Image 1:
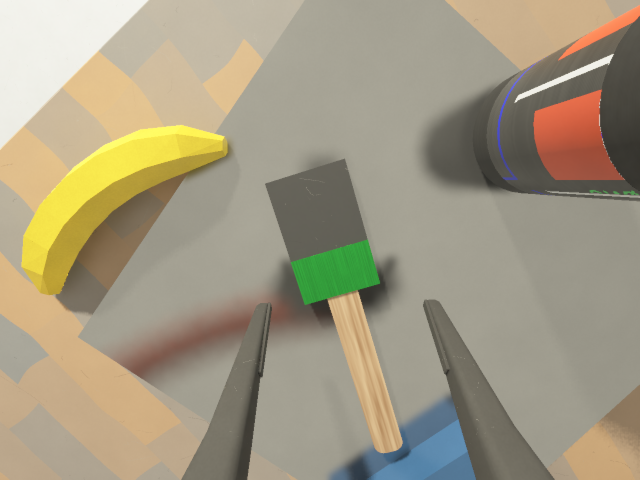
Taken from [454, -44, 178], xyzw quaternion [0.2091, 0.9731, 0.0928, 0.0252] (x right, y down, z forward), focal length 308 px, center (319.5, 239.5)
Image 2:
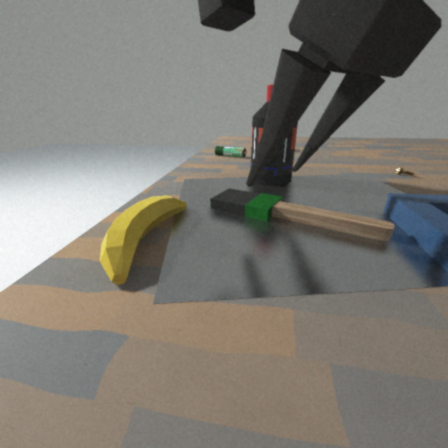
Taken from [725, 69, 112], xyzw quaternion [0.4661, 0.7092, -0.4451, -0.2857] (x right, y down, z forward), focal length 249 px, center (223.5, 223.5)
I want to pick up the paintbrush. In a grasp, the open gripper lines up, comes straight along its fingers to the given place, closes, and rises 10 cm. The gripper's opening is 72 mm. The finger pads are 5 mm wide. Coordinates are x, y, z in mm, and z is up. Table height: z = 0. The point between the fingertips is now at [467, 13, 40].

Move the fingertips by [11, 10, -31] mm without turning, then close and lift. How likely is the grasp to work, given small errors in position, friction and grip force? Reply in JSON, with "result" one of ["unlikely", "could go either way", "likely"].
{"result": "likely"}
